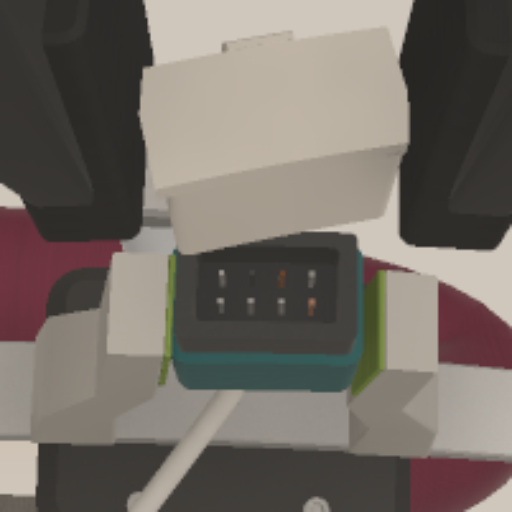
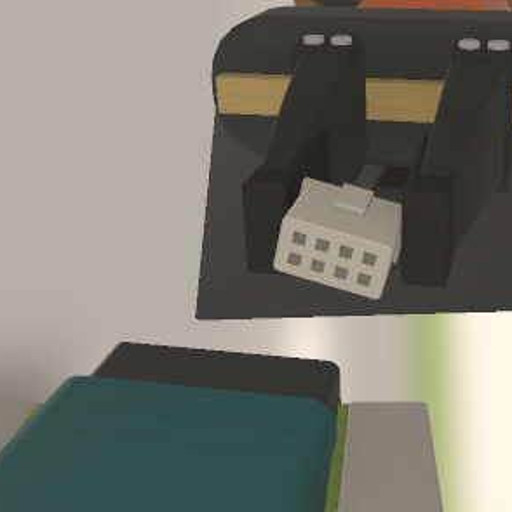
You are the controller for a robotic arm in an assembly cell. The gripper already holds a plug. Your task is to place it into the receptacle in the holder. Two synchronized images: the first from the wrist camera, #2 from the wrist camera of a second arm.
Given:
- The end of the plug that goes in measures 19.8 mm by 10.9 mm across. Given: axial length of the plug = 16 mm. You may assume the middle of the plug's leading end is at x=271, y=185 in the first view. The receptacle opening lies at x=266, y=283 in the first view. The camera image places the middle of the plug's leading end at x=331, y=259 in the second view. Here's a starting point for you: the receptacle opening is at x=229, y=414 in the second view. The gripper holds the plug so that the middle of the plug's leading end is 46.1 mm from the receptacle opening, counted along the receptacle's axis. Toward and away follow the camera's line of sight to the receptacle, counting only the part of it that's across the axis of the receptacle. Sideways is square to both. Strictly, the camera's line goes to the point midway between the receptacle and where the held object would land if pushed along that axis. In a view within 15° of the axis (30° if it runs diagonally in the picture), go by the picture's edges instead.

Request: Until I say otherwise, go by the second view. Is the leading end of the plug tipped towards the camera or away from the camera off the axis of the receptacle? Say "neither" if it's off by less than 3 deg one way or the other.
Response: neither
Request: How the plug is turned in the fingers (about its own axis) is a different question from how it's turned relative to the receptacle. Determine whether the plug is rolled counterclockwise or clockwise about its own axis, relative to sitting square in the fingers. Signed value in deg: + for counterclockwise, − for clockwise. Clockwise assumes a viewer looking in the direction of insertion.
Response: 14
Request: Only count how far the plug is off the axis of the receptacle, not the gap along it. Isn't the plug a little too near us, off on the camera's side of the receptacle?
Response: No
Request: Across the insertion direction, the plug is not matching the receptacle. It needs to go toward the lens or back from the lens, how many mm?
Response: Toward the lens, 6.1 mm.
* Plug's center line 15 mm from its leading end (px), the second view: x=350, y=220
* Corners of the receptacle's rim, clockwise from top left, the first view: x=195, y=245, x=340, y=248, x=339, y=323, x=191, y=320
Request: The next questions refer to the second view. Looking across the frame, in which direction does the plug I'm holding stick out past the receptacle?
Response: To the right.
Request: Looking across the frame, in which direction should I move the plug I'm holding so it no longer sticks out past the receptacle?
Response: To the left.
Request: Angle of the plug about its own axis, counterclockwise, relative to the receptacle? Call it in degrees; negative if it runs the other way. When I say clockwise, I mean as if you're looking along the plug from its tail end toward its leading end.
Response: 14
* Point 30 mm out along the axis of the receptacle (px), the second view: x=306, y=273
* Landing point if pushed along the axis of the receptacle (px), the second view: x=230, y=463
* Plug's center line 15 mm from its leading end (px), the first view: x=274, y=109
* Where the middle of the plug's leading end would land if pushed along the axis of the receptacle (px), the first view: x=268, y=328
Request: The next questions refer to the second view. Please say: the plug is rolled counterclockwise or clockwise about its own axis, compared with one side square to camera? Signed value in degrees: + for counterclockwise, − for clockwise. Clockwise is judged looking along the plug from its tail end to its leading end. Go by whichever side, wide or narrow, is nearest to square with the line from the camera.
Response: -11
